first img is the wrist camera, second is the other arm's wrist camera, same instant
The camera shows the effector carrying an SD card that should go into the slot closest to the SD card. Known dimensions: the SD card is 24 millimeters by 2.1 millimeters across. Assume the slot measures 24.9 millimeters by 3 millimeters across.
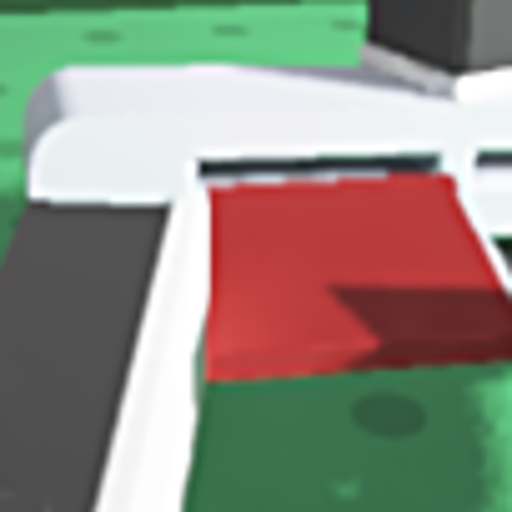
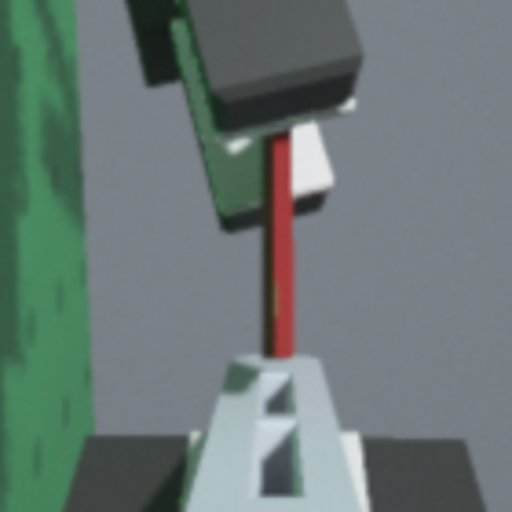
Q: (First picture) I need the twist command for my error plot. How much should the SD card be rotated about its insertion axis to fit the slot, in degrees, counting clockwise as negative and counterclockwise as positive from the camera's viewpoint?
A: -4°

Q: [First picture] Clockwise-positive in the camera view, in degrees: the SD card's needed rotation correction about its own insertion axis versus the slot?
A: 4°

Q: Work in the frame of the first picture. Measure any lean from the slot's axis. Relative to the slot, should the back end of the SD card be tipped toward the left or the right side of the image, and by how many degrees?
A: Toward the right side, 10 degrees

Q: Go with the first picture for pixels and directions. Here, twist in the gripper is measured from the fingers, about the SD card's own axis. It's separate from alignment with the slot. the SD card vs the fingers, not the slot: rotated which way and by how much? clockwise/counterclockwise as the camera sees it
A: counterclockwise, 2°

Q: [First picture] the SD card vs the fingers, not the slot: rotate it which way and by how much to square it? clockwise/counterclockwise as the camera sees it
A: clockwise, 2°

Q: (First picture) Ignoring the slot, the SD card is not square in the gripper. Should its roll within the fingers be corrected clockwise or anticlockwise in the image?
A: Clockwise
